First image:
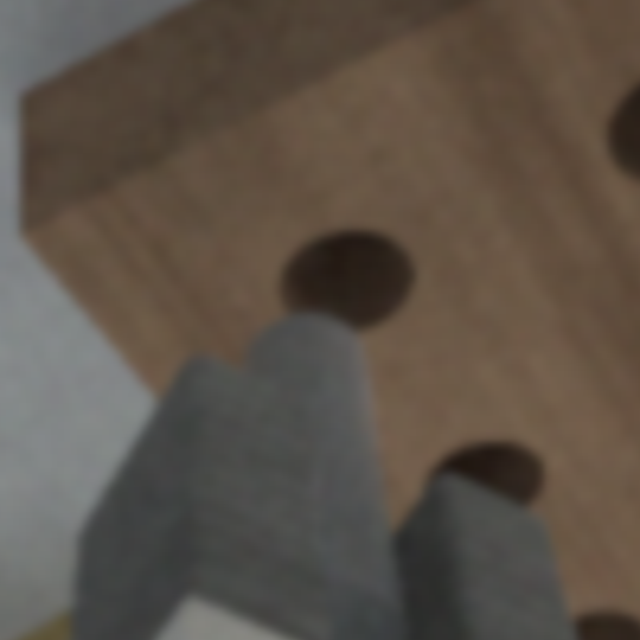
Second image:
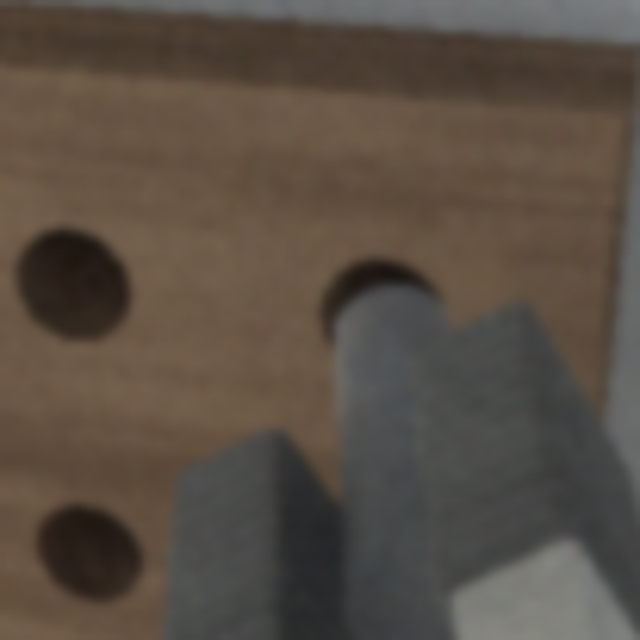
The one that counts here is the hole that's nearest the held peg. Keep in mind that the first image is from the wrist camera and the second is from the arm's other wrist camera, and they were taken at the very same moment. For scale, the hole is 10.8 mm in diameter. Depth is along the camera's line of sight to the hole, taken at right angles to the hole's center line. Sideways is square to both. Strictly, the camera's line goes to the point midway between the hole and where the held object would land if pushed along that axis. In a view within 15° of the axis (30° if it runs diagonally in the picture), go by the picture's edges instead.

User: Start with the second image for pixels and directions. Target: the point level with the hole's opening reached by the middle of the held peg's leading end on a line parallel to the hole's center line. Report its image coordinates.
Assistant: x=420, y=284

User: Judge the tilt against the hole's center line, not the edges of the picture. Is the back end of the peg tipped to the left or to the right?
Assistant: right

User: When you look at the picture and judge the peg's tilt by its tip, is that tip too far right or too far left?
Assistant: The tip is too far left.

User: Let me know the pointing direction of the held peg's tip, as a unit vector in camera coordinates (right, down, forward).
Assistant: [0.03, -0.60, 0.80]

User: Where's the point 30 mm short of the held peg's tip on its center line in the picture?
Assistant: x=414, y=564

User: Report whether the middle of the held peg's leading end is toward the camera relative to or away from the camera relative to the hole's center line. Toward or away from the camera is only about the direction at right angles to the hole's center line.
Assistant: toward

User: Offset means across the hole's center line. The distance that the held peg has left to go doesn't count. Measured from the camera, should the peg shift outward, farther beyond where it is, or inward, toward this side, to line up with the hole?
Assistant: Outward

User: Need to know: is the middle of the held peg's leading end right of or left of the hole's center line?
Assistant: right

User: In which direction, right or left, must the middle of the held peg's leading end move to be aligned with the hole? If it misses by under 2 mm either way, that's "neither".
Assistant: neither

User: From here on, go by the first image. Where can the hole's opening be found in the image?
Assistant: x=346, y=283

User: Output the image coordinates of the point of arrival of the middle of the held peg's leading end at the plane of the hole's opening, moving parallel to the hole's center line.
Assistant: x=291, y=276

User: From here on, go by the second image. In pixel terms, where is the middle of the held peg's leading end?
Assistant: x=394, y=339

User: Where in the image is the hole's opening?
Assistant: x=383, y=318

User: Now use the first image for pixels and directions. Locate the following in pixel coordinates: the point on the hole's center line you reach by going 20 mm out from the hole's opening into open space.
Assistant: x=377, y=463

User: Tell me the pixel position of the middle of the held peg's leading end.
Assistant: x=304, y=369
